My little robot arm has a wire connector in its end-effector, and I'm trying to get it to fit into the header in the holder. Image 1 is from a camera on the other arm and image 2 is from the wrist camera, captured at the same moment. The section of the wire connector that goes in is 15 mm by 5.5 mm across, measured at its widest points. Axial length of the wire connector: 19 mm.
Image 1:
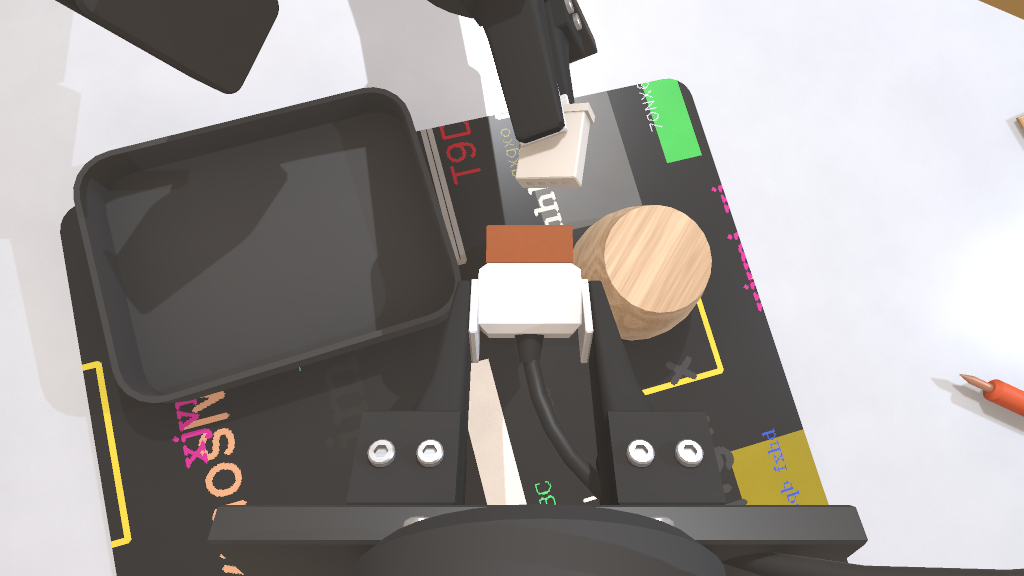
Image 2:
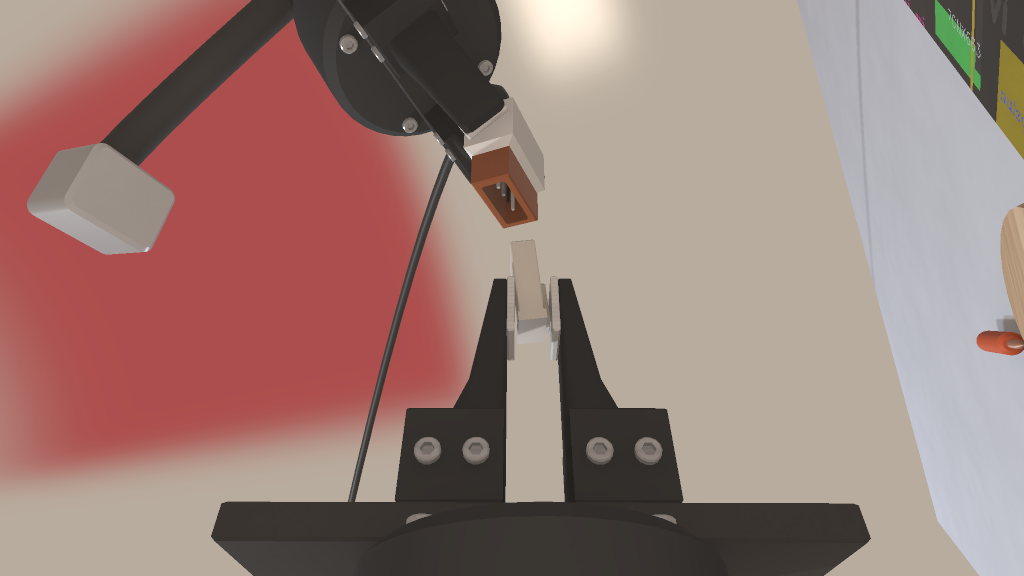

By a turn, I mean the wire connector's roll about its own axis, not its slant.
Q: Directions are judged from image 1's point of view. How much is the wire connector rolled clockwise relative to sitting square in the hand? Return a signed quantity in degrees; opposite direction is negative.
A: 0
